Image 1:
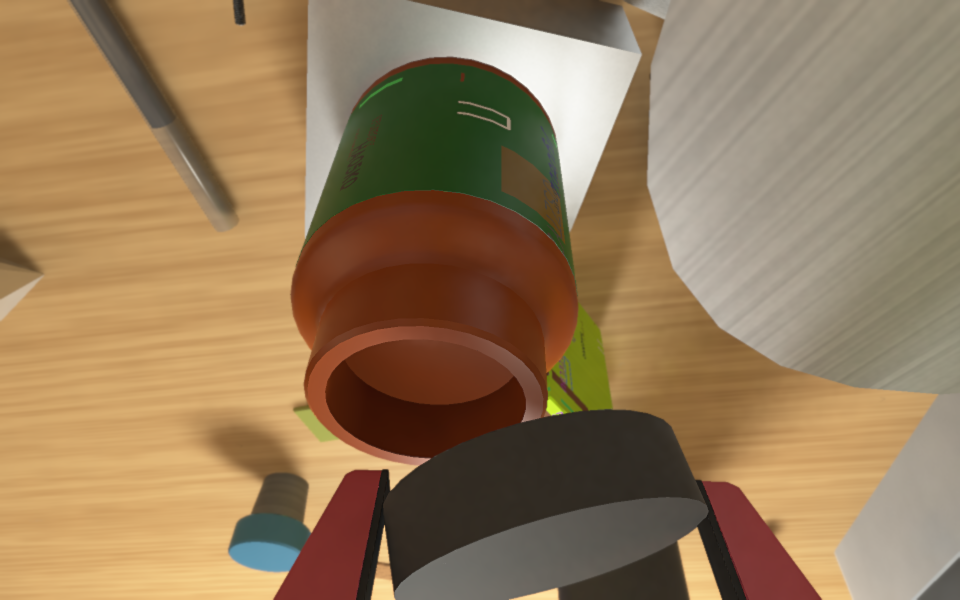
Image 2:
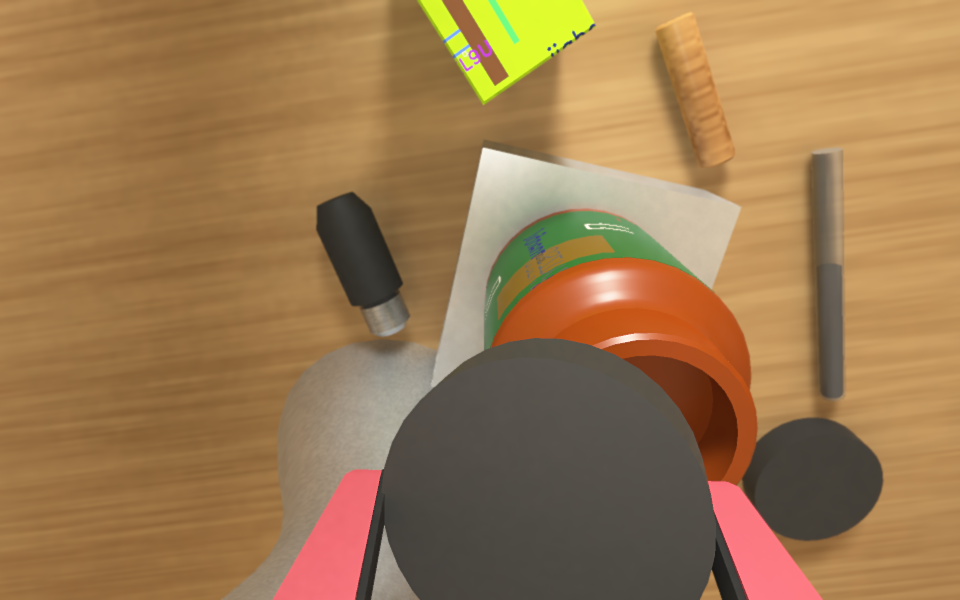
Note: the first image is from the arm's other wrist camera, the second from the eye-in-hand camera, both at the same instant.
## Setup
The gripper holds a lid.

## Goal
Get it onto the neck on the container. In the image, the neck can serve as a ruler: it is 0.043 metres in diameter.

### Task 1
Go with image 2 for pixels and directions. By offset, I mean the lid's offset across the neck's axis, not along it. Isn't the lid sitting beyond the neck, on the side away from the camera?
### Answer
No
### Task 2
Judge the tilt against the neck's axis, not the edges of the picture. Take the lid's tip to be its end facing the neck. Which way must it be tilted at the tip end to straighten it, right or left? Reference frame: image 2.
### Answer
left
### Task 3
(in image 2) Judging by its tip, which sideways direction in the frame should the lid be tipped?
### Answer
Left
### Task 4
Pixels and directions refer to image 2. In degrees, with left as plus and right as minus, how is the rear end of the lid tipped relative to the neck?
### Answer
+11°
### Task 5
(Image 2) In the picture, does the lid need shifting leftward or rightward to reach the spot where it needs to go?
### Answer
It needs shifting rightward.
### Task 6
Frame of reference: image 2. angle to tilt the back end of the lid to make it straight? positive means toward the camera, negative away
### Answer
-13°
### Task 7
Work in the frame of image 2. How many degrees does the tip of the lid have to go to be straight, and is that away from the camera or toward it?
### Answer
13°, toward the camera
